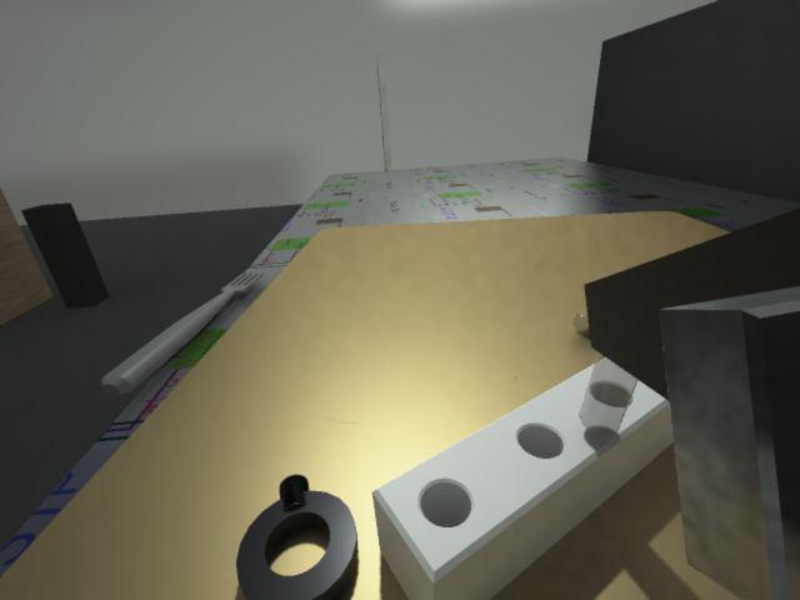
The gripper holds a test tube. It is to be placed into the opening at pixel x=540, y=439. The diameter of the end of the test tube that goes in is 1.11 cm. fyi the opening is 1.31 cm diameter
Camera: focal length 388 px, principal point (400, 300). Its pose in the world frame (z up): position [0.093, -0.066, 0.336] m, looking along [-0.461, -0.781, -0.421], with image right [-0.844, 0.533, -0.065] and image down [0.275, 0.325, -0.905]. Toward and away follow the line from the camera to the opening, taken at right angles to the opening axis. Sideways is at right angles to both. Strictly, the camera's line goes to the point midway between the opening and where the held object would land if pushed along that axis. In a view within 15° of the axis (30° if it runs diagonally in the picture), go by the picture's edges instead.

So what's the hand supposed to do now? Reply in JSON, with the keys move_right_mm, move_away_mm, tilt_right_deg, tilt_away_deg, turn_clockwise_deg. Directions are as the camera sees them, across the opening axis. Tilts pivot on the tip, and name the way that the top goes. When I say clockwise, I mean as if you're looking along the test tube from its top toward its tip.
{"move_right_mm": -14.7, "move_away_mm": -9.9, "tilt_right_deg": -6, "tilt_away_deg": 1, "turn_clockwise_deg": 0}
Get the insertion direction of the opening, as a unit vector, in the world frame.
[0.00, 0.00, -1.00]
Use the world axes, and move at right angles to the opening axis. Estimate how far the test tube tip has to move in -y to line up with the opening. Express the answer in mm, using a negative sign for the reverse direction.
7.6
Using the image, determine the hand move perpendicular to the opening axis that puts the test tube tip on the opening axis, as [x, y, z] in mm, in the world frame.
[16.0, -7.6, 0.0]
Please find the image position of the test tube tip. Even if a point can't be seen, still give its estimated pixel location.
(598, 422)
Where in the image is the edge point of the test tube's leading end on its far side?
(598, 411)
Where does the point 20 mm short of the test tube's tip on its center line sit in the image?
(616, 369)
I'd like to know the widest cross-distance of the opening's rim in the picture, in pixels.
47 px
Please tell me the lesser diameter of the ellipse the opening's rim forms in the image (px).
30 px
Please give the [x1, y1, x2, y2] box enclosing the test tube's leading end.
[580, 410, 616, 435]
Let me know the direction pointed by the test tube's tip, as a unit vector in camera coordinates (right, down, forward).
[-0.02, 0.88, 0.48]
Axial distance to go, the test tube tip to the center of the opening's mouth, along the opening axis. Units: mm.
3.7 mm
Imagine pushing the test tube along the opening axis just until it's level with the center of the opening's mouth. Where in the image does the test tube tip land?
(596, 431)
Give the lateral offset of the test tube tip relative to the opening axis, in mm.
17.7 mm
